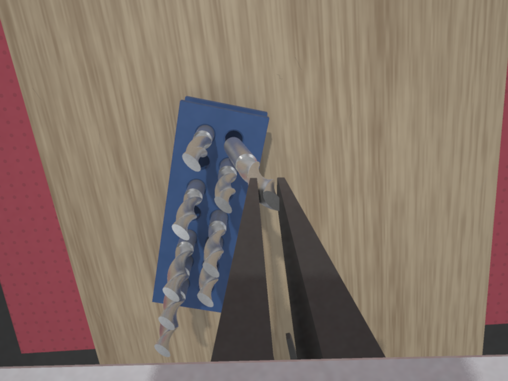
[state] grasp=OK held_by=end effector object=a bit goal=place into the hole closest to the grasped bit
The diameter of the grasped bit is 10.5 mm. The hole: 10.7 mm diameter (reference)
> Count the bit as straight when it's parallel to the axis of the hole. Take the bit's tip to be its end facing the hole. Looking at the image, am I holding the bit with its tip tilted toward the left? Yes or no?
Yes

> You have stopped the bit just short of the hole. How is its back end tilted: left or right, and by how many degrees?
Right, 11°
